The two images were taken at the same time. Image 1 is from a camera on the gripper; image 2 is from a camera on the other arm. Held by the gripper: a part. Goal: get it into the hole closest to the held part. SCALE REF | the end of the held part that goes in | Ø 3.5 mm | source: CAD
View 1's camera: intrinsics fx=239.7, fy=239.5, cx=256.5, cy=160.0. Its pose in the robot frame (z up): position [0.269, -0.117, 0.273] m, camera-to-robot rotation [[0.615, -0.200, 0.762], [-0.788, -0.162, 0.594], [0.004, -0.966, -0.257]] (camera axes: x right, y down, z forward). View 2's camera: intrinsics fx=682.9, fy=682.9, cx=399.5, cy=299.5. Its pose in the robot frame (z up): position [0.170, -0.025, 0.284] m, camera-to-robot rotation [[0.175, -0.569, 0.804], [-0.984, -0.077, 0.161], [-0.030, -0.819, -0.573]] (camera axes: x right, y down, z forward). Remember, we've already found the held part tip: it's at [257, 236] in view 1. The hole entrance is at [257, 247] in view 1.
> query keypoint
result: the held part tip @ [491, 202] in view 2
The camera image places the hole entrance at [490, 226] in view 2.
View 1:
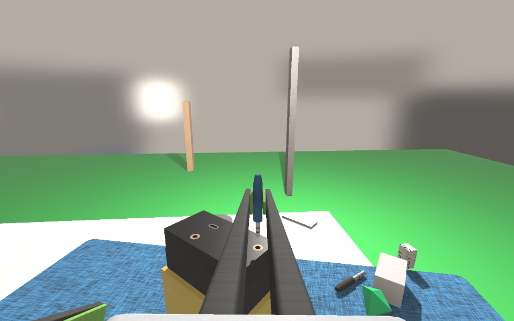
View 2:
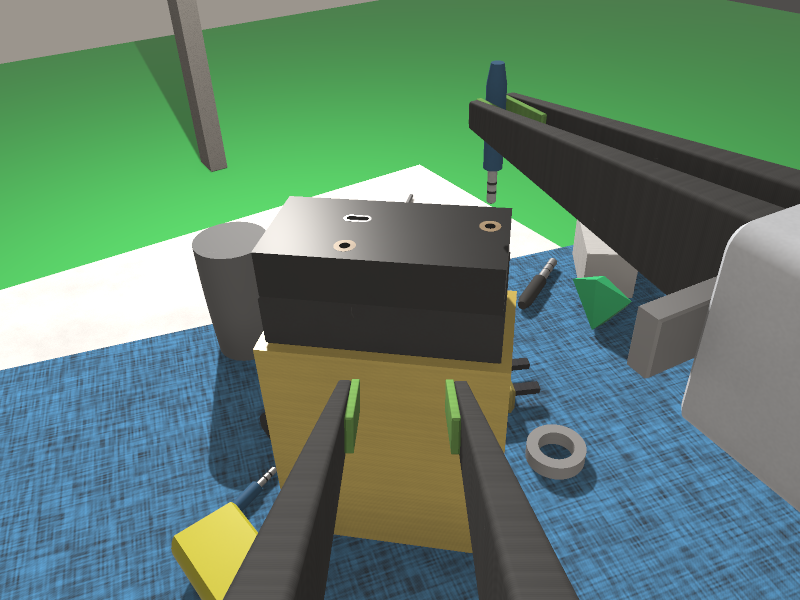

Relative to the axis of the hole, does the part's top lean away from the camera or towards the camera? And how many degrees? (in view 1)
0.1° away
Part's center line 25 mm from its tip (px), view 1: [257, 207]
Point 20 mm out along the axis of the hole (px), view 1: [257, 225]
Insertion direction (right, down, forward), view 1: [0.00, 0.97, 0.26]
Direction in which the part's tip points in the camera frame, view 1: [0.00, 0.97, 0.26]
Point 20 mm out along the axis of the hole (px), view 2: [492, 178]
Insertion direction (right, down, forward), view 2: [0.03, 0.82, 0.57]
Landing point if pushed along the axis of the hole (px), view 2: [489, 226]
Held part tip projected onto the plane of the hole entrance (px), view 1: [257, 247]
